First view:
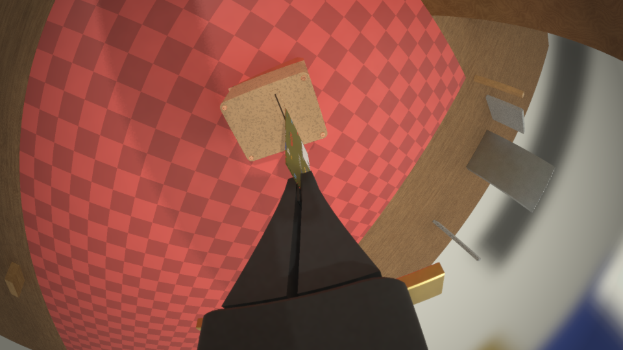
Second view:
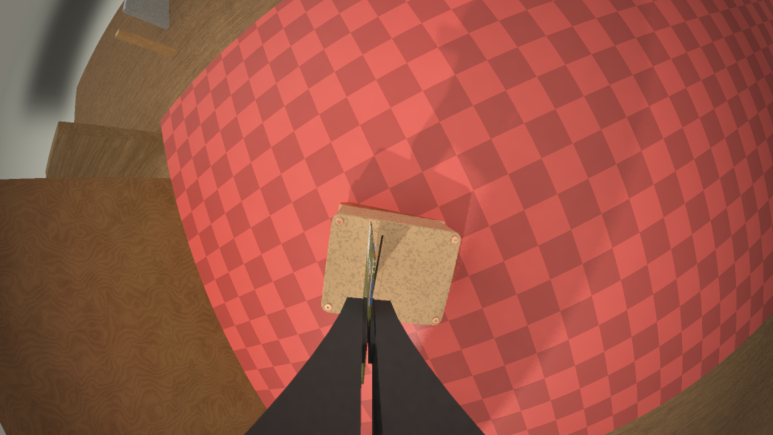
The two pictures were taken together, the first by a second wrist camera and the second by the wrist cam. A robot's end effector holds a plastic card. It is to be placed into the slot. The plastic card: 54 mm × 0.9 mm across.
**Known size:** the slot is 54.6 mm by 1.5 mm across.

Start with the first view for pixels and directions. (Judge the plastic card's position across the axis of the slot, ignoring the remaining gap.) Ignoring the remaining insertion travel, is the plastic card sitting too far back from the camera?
Yes.
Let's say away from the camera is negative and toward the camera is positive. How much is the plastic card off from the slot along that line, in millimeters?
-7.9 mm
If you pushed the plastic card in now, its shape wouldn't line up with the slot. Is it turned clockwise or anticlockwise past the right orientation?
It's turned anticlockwise past it.
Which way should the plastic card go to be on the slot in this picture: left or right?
left
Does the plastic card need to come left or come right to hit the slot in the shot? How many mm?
Left, 11.3 mm
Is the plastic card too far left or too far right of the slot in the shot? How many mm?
Right, 11.3 mm
